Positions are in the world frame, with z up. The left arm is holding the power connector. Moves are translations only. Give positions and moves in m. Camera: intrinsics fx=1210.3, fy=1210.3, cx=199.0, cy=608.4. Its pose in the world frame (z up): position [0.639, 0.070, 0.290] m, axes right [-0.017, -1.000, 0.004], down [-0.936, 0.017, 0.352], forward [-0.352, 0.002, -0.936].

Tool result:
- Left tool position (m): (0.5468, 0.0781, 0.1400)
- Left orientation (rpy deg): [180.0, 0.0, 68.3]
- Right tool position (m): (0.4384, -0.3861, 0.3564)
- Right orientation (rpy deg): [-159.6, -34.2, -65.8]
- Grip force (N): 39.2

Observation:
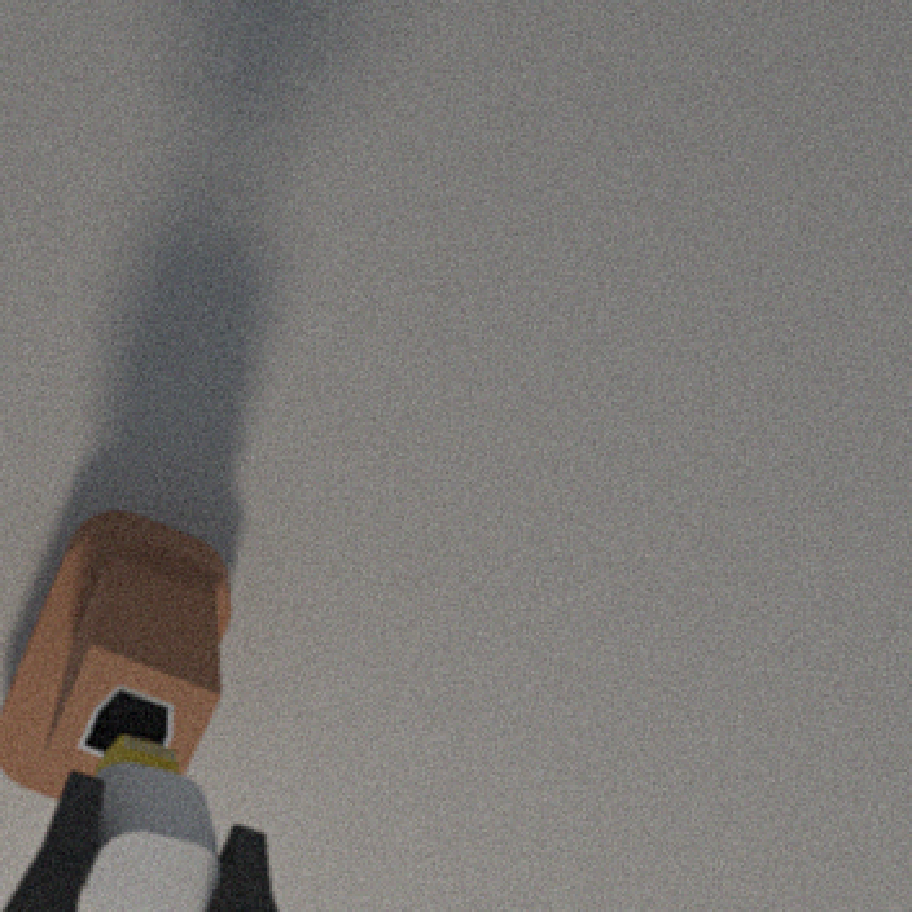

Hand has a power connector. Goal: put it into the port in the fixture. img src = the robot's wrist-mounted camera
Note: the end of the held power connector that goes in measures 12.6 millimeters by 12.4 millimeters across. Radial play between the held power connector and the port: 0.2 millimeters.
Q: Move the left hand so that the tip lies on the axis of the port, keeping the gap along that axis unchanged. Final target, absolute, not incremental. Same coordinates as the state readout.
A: (0.5450, 0.0797, 0.1400)
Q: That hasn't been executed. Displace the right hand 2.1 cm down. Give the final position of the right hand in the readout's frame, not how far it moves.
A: (0.4384, -0.3861, 0.3354)
